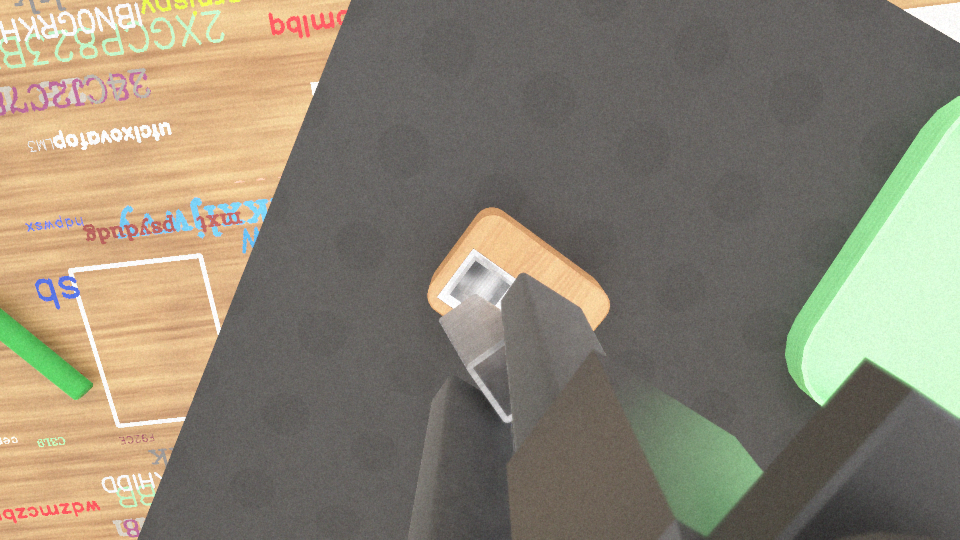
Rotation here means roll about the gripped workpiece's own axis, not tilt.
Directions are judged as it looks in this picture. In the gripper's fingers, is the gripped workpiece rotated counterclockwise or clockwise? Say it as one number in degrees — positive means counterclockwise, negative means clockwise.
-24
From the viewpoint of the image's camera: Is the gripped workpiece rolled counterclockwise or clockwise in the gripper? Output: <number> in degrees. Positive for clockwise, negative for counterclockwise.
24
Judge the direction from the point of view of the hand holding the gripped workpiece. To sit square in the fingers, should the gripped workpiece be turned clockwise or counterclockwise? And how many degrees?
Counterclockwise, 24°
